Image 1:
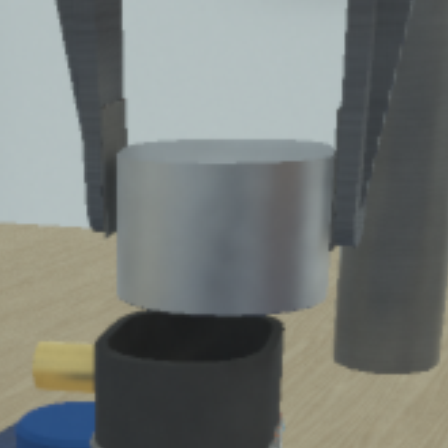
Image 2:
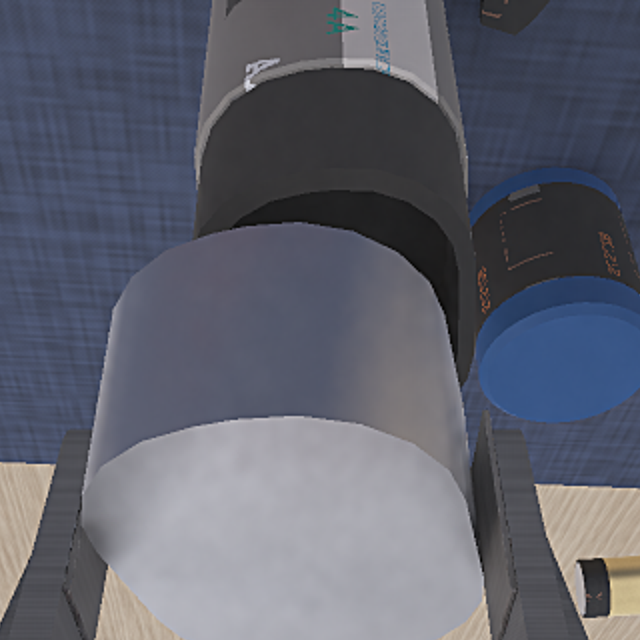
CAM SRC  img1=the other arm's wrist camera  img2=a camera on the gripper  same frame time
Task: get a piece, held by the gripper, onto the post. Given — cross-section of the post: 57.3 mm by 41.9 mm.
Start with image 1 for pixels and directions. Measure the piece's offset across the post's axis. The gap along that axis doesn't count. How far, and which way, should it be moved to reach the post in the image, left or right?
6.7 mm left
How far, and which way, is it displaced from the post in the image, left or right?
6.7 mm right
